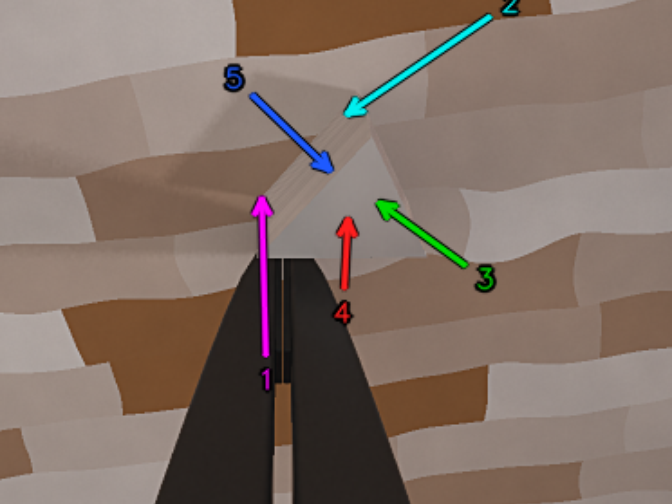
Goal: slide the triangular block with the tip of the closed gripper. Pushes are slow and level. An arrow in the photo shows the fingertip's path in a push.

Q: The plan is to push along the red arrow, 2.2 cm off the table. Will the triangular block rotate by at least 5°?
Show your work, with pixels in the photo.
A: The push goes from [344, 287] to [347, 220].
In the photo, it goes mostly up.
The center of mass is at [346, 189]. Projected to the push's height, it's at [348, 200].
The push's line passes through the center of mass.
Pushing up, through the center of mass, slides it with almost no turn.
Answer: No
